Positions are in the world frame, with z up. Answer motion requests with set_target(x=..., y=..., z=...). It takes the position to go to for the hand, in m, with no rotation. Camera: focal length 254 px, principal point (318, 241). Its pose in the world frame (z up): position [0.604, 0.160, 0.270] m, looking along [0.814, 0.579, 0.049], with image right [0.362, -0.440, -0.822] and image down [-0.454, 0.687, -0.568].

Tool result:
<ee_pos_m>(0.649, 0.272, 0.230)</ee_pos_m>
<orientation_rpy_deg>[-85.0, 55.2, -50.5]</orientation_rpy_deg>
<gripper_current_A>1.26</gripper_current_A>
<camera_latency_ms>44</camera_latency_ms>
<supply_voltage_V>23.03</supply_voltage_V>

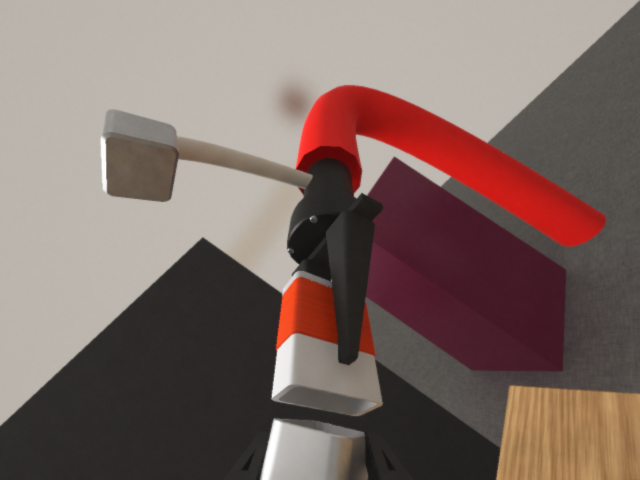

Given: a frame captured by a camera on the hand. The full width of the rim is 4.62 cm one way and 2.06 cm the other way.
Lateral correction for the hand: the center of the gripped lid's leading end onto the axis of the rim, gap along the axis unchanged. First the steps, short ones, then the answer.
Now at (0.649, 0.272, 0.230)
Move by (0.001, 0.005, -0.003)
x: 0.649 + 0.001 = 0.650
y: 0.272 + 0.005 = 0.277
z: 0.230 - 0.003 = 0.227
Final answer: set_target(x=0.650, y=0.277, z=0.227)
